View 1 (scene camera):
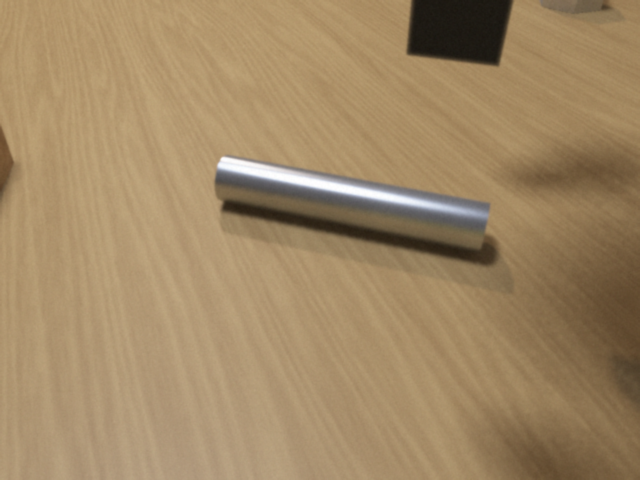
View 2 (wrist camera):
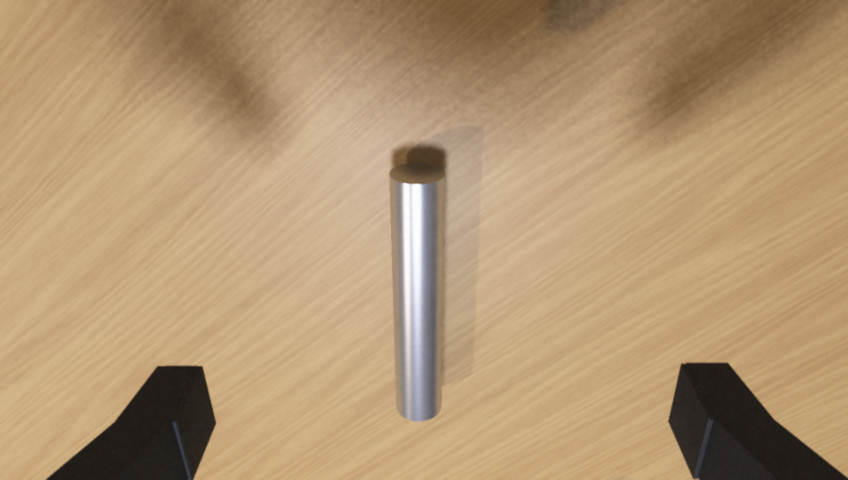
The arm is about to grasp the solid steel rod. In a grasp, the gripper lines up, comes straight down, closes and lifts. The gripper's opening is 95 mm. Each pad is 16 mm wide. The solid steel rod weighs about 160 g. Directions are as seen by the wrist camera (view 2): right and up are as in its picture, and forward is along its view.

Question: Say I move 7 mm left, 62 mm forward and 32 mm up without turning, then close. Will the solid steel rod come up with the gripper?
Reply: No.

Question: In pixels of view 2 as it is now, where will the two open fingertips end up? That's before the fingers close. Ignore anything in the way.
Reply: (254, 239) and (569, 236)

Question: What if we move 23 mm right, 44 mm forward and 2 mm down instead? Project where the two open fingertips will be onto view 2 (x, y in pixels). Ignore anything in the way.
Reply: (347, 364) and (696, 362)
